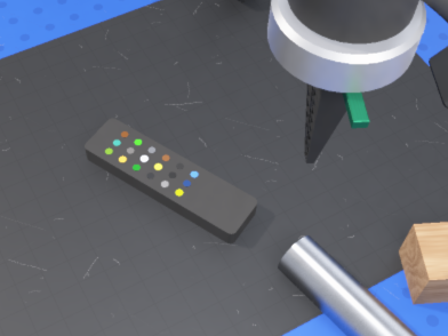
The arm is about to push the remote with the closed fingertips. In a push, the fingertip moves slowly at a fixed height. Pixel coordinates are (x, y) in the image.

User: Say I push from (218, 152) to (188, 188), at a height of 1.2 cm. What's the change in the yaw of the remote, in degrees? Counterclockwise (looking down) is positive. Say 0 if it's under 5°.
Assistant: -17
